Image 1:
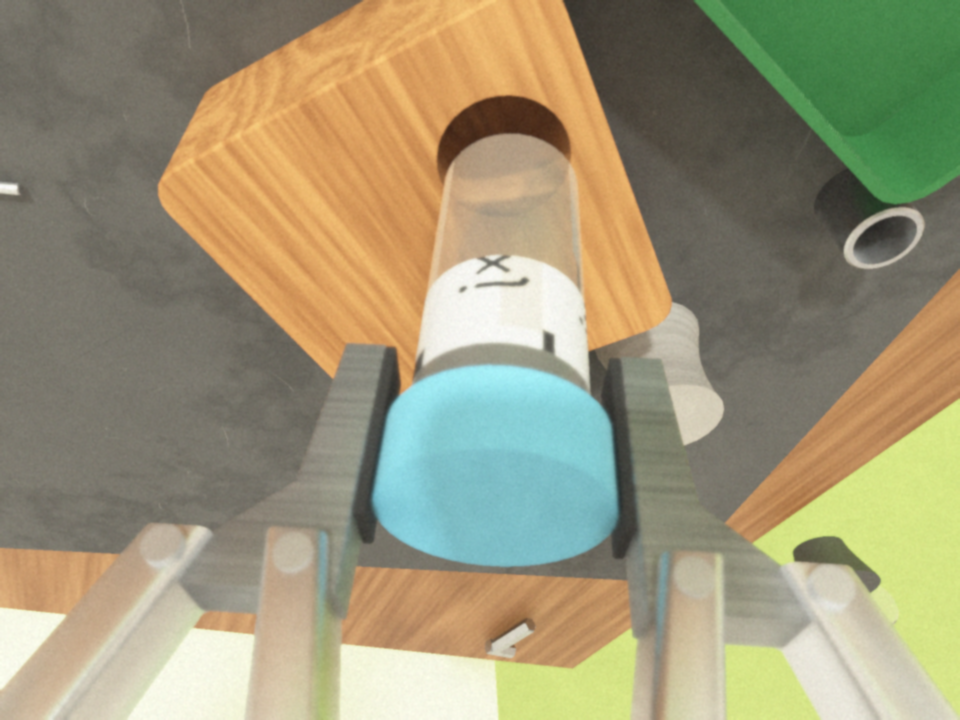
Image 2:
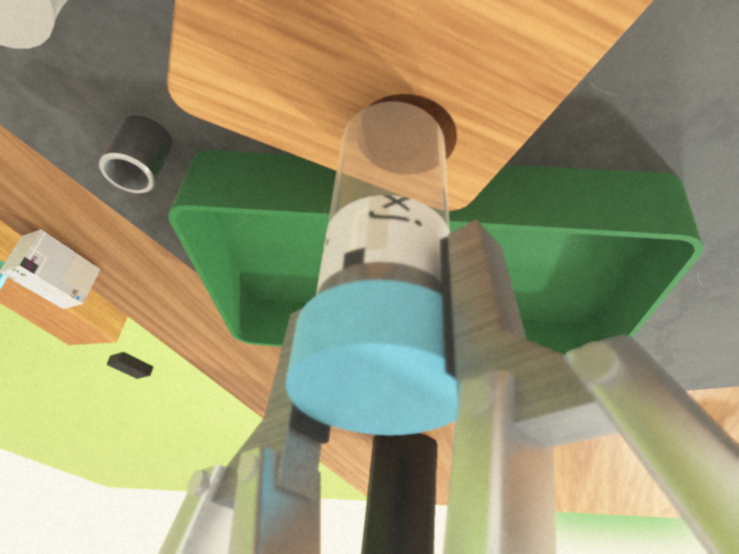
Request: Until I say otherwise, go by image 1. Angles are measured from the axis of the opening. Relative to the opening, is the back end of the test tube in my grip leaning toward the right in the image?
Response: No

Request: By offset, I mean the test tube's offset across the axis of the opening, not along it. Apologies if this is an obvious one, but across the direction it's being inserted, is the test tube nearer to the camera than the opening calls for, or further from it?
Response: further

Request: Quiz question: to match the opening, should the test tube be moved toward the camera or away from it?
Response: Toward it

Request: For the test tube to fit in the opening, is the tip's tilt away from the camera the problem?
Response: No
